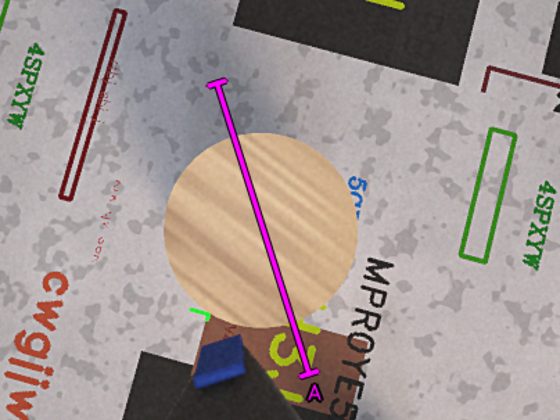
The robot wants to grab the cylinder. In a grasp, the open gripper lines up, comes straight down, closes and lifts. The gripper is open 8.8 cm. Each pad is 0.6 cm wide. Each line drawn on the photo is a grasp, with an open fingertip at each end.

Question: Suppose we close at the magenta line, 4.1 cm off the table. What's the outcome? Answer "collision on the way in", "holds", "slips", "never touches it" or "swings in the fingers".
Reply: holds
